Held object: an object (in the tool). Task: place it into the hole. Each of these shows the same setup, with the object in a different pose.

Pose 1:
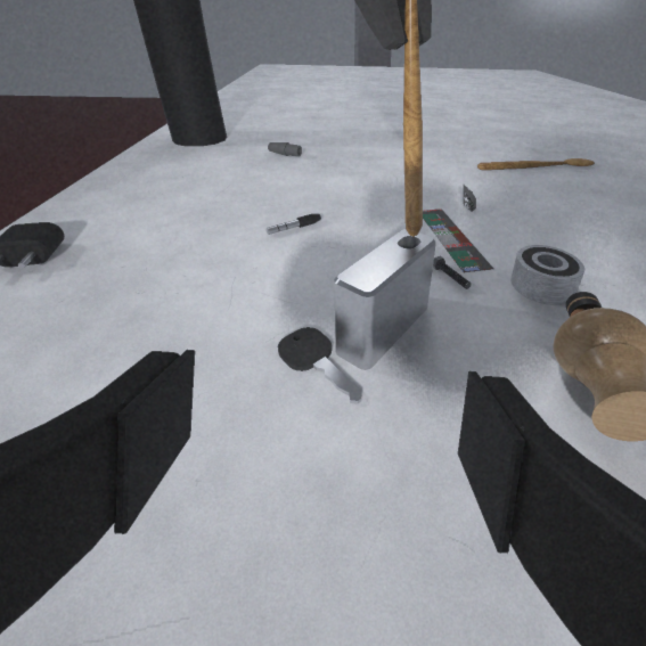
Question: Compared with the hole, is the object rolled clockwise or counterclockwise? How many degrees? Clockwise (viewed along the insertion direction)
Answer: 13° counterclockwise
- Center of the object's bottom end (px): [414, 233]
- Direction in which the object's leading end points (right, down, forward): [0.06, 0.90, 0.44]

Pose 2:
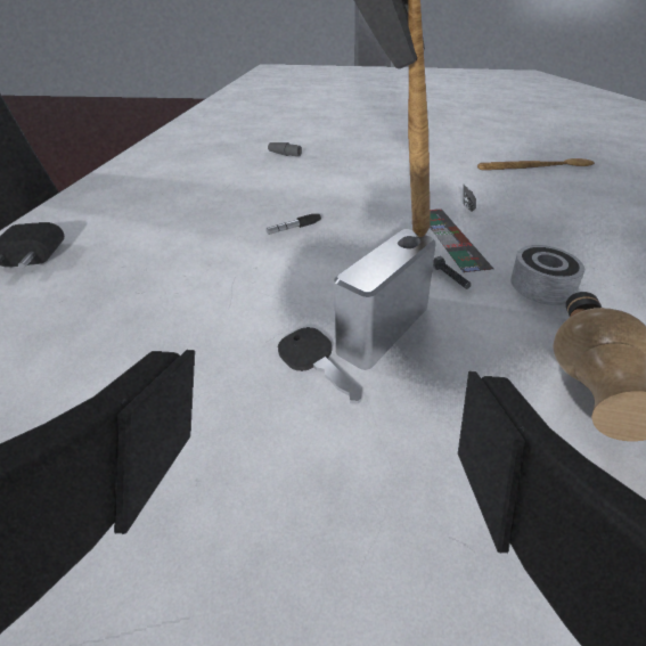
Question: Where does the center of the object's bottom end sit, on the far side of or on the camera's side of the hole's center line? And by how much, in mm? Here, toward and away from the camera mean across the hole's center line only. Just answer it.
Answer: 10.9 mm to the far side
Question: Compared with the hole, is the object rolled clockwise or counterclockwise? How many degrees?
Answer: 1° clockwise
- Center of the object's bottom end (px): [421, 233]
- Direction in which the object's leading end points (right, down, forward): [0.10, 0.81, 0.57]

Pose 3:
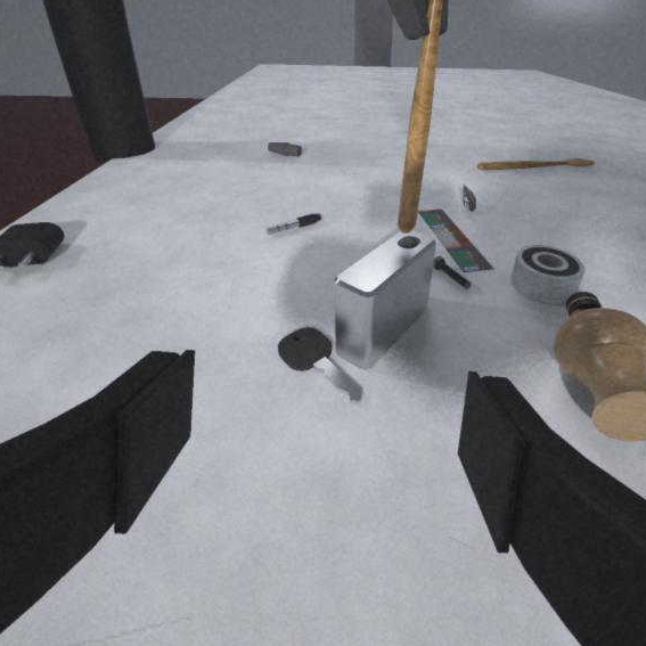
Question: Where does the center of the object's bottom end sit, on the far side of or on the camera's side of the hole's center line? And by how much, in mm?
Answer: 4.5 mm to the camera's side
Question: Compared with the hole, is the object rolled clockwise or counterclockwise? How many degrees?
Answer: 0°
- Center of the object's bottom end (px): [405, 230]
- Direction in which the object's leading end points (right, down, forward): [-0.08, 0.90, 0.43]

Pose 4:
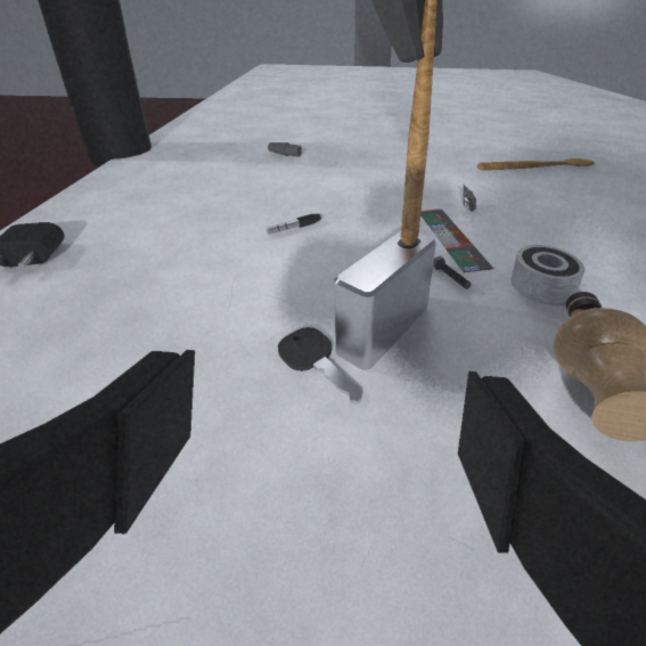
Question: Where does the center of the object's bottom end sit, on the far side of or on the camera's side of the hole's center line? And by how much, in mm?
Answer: 0.0 mm
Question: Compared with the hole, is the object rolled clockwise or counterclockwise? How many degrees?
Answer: 0°
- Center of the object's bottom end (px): [409, 241]
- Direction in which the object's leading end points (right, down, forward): [-0.03, 0.87, 0.50]
